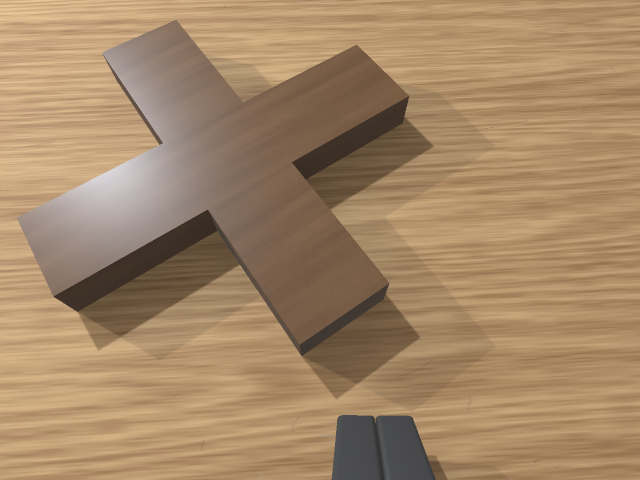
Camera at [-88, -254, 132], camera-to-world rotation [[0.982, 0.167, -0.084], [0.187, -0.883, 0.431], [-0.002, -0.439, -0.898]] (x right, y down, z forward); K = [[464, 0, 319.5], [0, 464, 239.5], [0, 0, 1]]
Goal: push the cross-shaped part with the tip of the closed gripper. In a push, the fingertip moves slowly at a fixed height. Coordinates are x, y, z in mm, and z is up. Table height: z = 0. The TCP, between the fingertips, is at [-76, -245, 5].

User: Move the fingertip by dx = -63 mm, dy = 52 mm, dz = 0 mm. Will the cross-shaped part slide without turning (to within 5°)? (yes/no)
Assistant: no
